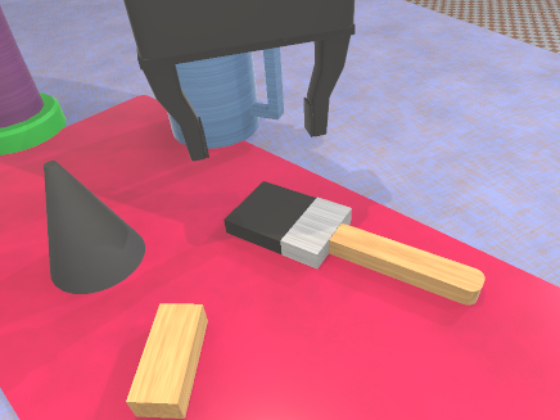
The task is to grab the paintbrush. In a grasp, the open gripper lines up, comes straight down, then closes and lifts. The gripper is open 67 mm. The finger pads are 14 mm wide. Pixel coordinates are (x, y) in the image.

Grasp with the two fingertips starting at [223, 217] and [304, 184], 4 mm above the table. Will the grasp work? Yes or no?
No
